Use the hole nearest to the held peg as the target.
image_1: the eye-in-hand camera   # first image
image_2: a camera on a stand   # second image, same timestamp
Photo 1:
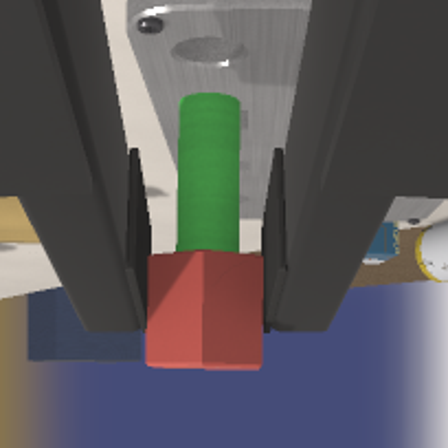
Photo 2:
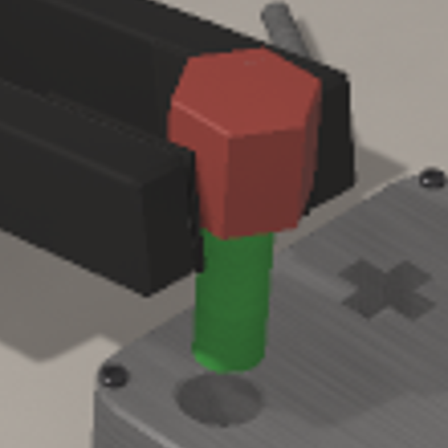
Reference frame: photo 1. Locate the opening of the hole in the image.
(209, 52)

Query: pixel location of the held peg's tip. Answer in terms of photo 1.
(209, 102)

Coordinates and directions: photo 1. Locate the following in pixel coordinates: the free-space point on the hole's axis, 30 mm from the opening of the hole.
(209, 191)

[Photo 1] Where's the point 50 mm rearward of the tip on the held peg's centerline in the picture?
(206, 347)

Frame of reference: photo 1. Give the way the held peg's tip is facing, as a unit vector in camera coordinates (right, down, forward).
[0.01, -1.00, -0.05]

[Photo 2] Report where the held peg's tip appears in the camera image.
(228, 349)

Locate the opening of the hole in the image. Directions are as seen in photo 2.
(220, 395)

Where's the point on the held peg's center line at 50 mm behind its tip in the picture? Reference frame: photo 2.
(245, 109)

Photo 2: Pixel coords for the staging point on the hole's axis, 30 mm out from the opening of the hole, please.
(232, 257)

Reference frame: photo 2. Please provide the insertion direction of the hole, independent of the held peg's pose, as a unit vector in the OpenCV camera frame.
[-0.04, 0.75, 0.66]

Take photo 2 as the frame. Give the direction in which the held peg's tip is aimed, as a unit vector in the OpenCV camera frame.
[-0.03, 0.75, 0.66]

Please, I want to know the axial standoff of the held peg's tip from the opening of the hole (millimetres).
10.9 mm

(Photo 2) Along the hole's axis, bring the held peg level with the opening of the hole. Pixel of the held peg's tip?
(224, 398)

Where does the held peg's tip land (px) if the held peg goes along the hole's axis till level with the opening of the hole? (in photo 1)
(209, 54)

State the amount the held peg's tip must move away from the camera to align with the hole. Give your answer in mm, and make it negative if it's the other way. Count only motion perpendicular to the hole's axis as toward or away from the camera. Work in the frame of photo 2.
0.7
